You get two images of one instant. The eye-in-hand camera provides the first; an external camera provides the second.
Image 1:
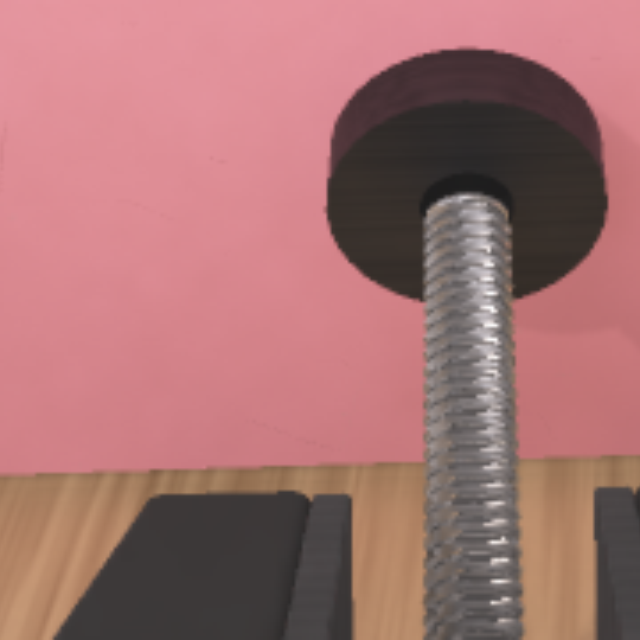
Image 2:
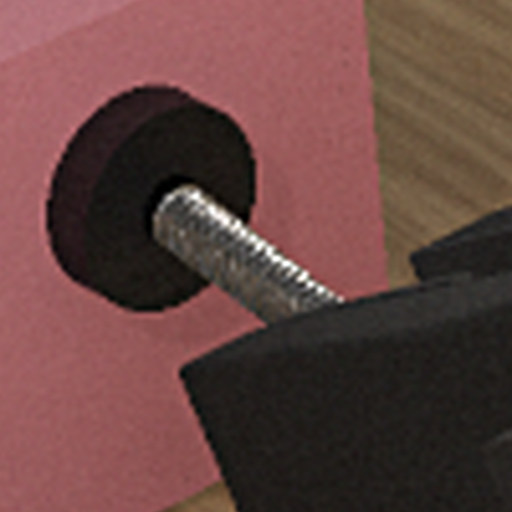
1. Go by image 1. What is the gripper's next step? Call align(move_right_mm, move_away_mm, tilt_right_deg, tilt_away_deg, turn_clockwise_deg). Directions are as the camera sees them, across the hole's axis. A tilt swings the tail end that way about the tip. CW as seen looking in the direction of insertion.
align(0.0, 0.0, 0, -11, 0)
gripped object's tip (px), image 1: (467, 215)
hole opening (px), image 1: (467, 208)
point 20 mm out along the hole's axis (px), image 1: (471, 453)
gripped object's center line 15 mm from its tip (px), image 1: (470, 421)
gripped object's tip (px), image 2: (176, 212)
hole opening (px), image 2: (171, 209)
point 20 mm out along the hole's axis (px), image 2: (318, 288)
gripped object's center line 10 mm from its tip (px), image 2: (249, 269)
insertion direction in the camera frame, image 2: [-0.70, -0.39, 0.60]
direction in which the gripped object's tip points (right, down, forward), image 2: [-0.69, -0.54, 0.48]
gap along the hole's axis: 1 mm
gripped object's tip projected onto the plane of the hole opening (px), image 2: (171, 209)
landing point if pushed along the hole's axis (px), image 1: (467, 208)

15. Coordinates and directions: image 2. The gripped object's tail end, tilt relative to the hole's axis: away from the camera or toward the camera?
away

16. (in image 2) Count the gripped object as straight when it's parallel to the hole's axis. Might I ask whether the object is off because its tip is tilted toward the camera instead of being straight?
Yes

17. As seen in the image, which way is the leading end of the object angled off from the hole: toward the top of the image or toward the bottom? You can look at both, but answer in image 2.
top

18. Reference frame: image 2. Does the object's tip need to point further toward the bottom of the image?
Yes
